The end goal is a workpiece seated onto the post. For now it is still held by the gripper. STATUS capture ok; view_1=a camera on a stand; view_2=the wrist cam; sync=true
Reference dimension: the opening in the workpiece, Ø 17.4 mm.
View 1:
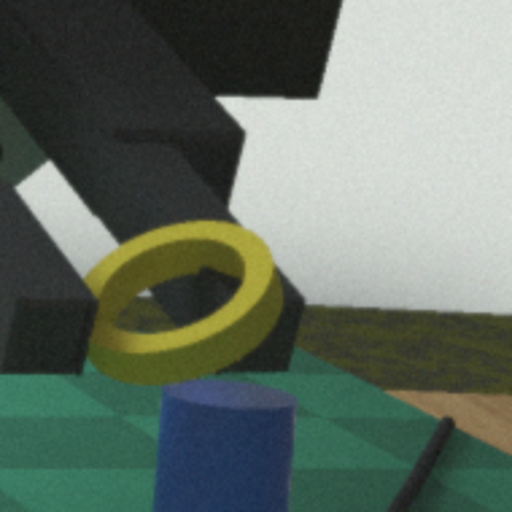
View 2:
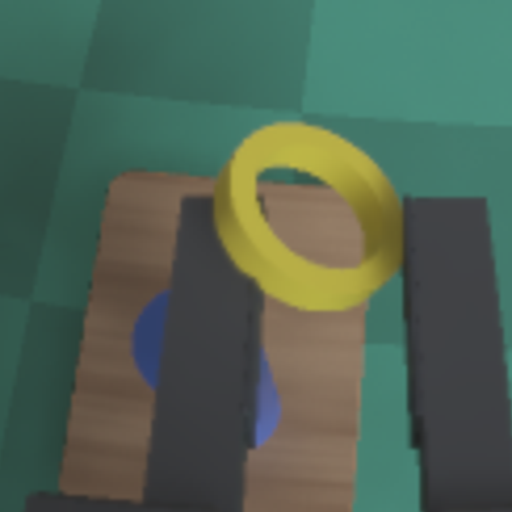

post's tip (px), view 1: [229, 394]
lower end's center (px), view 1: [183, 319]
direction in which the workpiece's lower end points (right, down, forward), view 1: [0.28, 0.86, 0.42]
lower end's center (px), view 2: [301, 225]
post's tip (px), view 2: [195, 342]
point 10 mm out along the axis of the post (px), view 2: [185, 325]
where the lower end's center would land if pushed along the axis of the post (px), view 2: [303, 253]
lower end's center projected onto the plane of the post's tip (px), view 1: [175, 418]

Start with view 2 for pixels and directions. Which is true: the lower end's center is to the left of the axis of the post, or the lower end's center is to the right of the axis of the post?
right

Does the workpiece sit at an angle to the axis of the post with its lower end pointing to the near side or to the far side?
near side

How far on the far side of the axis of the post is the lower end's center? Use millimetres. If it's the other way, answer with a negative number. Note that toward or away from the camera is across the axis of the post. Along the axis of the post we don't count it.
8.3

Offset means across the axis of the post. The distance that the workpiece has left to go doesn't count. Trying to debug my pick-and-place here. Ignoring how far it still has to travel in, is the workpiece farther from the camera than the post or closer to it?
Farther

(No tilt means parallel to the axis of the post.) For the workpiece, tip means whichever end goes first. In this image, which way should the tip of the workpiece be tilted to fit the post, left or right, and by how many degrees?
Right, 33 degrees

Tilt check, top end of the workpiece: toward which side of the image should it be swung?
Left

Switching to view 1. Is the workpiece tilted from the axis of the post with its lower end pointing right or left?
right
